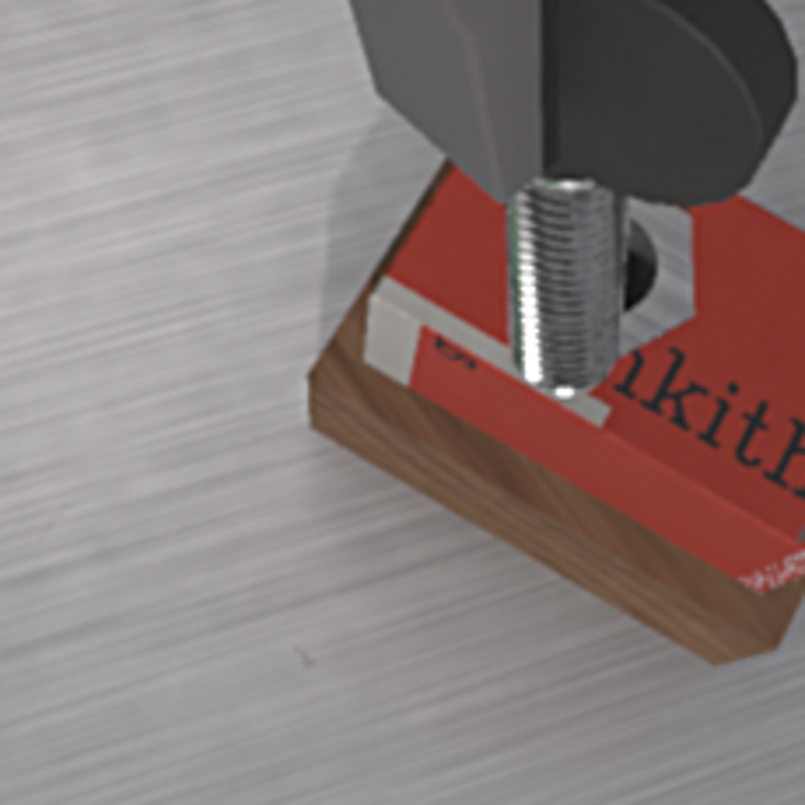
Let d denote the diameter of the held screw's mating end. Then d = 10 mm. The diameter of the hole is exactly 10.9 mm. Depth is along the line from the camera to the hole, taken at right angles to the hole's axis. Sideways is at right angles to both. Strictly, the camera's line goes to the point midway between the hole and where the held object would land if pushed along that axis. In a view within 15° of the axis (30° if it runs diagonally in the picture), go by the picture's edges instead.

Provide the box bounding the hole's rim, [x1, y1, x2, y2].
[547, 209, 657, 316]
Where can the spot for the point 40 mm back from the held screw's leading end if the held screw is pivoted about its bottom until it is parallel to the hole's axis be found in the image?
[647, 205]
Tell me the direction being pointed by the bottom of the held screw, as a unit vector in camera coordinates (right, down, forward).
[0.00, 0.53, 0.85]
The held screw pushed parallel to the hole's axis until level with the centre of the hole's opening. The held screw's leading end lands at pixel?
[554, 366]
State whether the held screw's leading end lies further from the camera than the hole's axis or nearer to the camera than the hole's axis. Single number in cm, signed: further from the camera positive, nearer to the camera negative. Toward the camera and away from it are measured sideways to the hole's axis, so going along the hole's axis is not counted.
-1.2
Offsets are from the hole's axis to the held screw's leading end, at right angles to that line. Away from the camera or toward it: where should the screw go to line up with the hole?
Away from it
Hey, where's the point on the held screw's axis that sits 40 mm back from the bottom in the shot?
[570, 68]
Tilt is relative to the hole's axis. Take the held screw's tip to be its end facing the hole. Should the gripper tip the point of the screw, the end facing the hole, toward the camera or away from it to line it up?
Away from it
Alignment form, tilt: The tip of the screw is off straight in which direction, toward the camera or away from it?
The tip is off straight by 10.2° toward the camera.
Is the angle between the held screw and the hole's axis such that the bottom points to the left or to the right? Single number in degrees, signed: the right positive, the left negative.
13.6
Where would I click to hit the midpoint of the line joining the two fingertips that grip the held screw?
[546, 66]
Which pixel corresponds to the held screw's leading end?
[564, 349]
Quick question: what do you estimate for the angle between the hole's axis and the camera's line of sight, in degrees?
19.7°
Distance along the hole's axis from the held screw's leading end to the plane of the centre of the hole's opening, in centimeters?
0.6 cm
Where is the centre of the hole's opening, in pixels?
[603, 262]
